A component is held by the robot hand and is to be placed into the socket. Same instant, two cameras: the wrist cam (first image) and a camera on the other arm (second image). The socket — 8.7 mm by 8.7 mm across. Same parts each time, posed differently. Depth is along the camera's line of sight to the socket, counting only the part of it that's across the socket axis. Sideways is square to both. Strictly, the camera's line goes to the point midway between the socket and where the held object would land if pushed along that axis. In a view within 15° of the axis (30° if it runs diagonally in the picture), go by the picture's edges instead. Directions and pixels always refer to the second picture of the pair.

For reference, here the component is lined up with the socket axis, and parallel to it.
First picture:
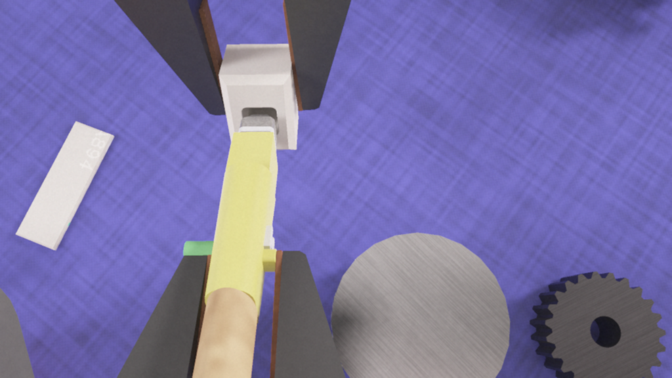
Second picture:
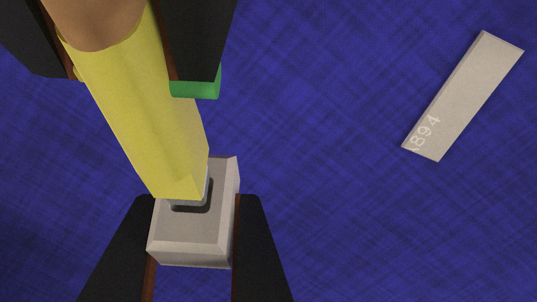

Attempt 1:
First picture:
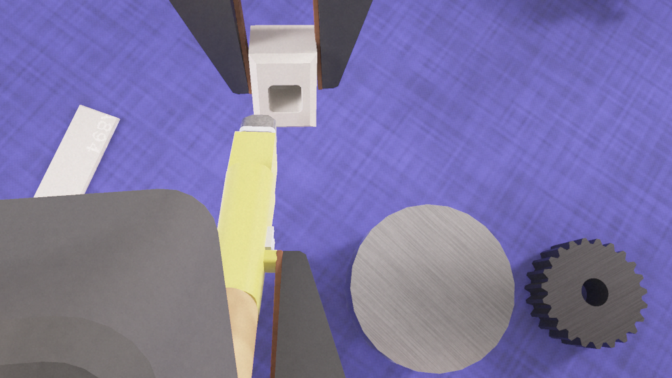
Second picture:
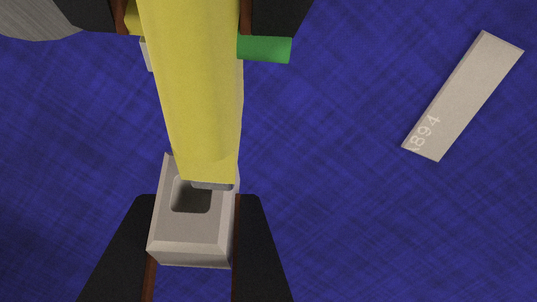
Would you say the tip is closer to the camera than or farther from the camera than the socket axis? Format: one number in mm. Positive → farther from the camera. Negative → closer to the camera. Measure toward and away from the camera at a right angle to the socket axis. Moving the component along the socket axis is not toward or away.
-2.4

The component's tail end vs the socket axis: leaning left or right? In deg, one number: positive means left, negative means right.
-3

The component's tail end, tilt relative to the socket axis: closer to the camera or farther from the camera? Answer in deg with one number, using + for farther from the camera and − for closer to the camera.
-2

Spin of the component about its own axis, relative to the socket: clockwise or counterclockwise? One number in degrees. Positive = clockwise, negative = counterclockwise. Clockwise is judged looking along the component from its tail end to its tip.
0
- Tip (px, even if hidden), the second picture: (215, 176)

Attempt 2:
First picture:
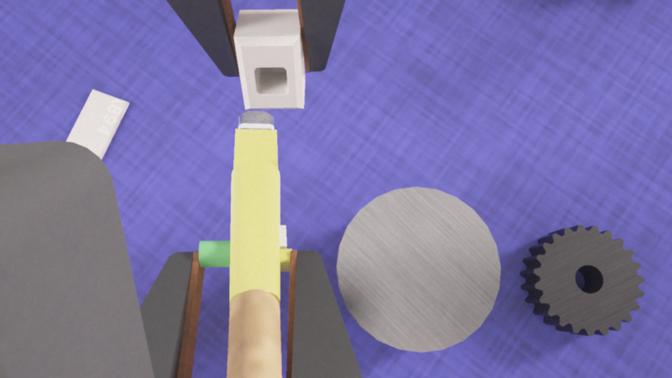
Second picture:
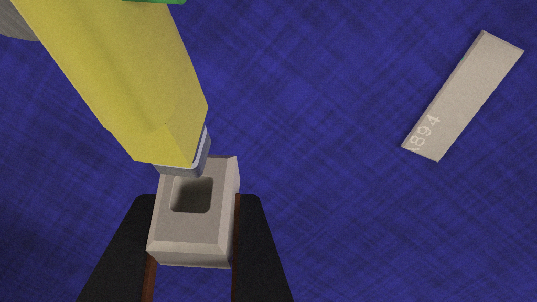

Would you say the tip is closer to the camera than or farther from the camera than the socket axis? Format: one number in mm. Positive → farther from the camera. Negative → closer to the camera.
-2.0

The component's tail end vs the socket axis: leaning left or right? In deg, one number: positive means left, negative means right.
4

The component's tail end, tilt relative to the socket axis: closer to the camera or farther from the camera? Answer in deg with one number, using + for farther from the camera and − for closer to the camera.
3

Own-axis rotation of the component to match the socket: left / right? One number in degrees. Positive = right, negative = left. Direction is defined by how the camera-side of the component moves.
7
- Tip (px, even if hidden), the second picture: (189, 163)

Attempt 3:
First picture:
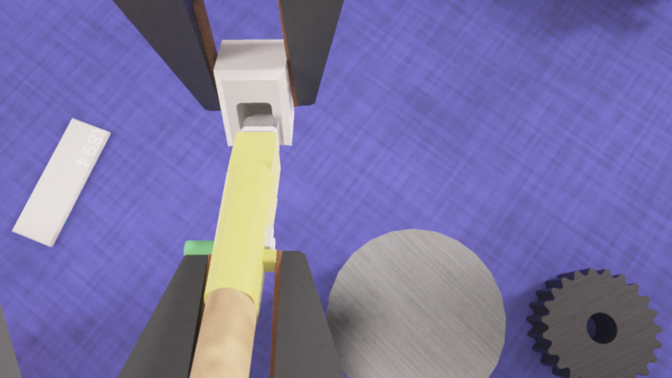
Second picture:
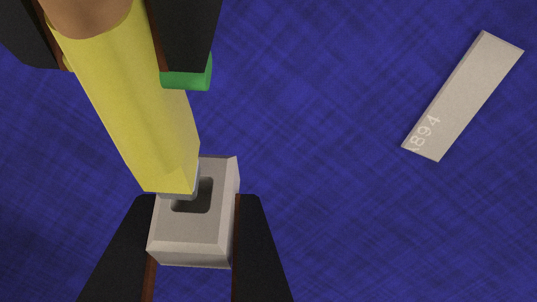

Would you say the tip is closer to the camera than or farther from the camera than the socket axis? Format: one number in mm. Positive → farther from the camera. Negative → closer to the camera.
1.8

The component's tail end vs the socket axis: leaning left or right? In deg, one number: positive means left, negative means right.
-1

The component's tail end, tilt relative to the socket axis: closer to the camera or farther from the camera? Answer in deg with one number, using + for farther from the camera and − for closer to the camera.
-1

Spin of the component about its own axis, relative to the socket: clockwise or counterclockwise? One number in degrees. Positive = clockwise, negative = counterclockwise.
0
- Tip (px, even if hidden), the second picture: (182, 187)
